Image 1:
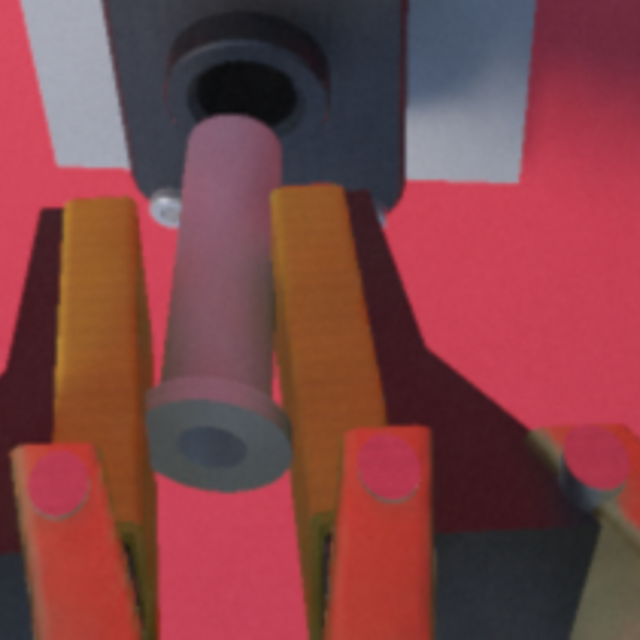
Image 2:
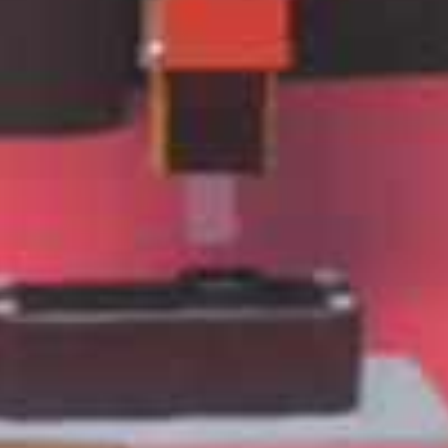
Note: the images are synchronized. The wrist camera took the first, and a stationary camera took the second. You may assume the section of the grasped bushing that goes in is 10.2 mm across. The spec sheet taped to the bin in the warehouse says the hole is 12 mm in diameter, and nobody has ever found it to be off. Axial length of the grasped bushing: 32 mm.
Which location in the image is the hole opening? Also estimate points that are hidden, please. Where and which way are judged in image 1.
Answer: (245, 102)
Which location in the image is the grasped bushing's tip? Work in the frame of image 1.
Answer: (234, 148)
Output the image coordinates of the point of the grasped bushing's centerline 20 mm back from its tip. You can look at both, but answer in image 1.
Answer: (221, 315)
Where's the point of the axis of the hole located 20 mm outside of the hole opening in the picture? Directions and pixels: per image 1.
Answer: (235, 256)
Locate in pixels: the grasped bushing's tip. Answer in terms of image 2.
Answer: (212, 238)
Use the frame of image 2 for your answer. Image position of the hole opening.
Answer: (221, 274)
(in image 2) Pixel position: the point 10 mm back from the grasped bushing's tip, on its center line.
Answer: (210, 194)
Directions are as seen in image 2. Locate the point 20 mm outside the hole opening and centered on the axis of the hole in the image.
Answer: (222, 186)
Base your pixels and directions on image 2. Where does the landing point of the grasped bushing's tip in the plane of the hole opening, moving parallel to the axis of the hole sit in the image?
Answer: (211, 275)
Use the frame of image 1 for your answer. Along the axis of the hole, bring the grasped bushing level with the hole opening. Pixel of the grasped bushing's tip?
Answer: (238, 89)
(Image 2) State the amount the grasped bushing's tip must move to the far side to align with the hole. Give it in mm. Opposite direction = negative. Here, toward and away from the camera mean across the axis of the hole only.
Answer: 0.9
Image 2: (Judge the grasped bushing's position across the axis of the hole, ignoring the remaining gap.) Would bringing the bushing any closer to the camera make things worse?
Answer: Yes
